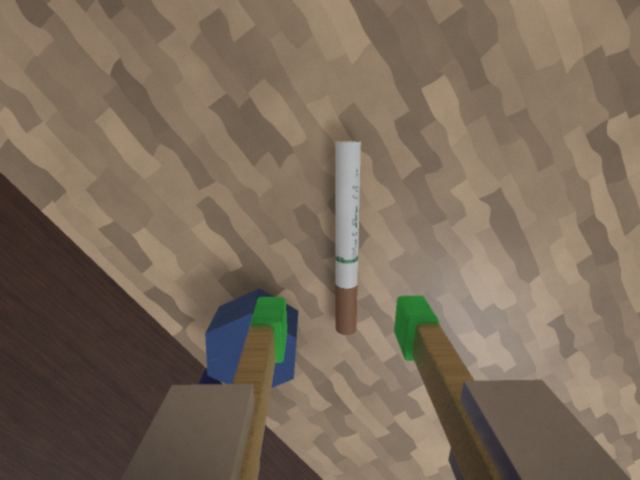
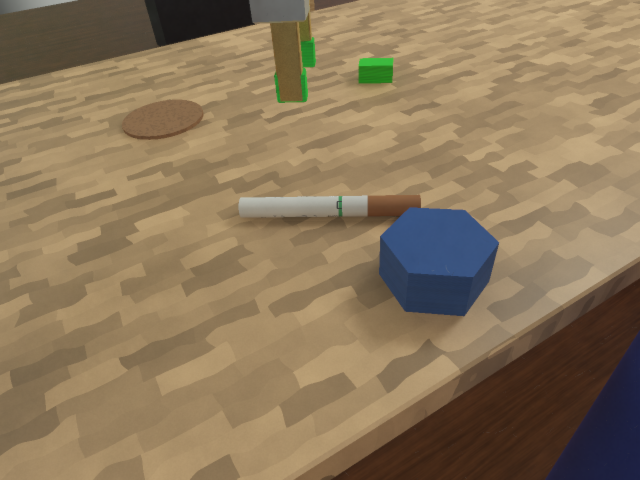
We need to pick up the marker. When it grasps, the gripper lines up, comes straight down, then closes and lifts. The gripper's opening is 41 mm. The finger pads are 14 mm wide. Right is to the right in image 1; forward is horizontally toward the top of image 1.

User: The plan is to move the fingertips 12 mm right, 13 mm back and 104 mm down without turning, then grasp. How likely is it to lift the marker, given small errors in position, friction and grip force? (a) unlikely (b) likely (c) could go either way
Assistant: c

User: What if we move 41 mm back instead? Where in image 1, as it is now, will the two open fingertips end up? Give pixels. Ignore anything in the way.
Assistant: (290, 399) and (387, 398)

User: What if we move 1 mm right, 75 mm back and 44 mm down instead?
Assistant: (299, 383) and (369, 382)
